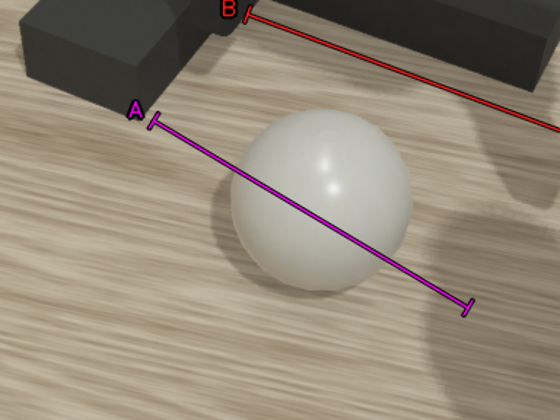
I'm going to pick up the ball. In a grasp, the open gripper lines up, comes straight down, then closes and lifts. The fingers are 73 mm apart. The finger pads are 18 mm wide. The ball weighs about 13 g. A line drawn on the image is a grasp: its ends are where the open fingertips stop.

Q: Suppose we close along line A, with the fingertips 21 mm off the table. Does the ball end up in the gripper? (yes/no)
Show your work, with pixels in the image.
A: Open fingertips: (153, 120) and (468, 307)
Way in: clear.
The fingers overlap it by 14 mm from their tips.
Width at the pads: 33 mm
Once gripped, the pads press on it about 10° from head-on.
Weight: about 13 g
Center of mass: (321, 199), 7 mm horizontally from the middle of where it's gripped
The pads can hold that.
Answer: yes
